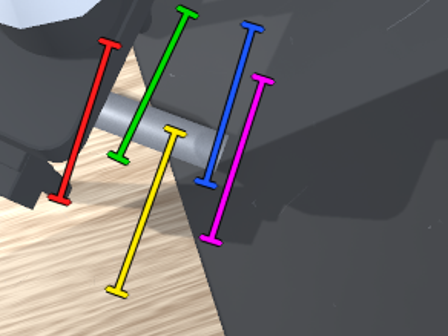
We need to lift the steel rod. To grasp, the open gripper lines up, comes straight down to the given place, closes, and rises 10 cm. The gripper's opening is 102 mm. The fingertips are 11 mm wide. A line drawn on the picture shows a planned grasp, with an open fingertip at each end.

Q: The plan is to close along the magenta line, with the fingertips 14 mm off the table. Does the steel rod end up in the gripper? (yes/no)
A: no
